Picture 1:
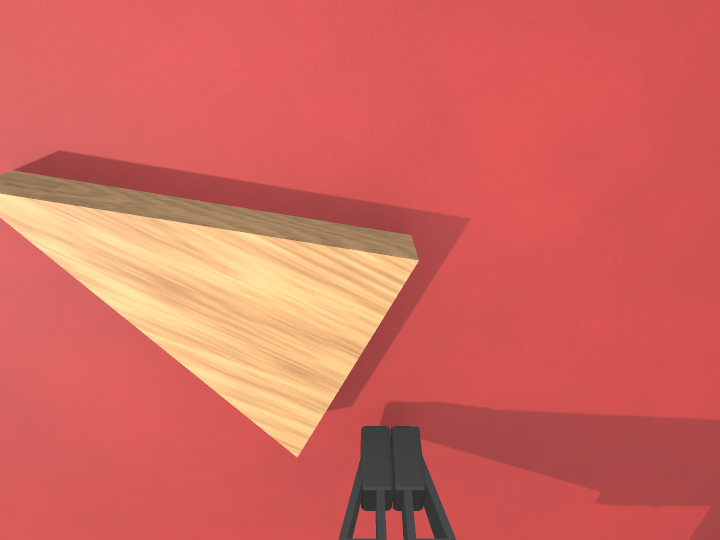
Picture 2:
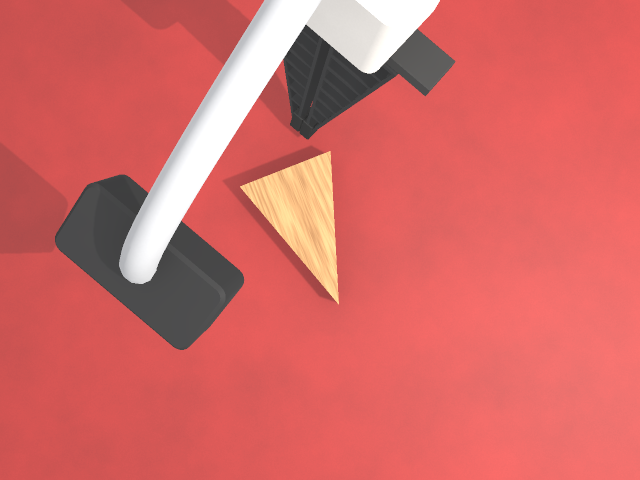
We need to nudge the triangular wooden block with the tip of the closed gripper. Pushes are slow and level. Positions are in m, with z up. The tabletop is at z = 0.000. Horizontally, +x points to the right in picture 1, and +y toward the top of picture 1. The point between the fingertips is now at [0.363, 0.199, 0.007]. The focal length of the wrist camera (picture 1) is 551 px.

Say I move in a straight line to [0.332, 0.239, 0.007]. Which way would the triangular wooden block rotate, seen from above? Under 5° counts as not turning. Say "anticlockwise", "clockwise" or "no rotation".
no rotation

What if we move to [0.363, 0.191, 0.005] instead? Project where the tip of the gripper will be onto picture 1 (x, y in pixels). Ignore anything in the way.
[388, 455]

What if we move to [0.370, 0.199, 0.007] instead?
[417, 437]
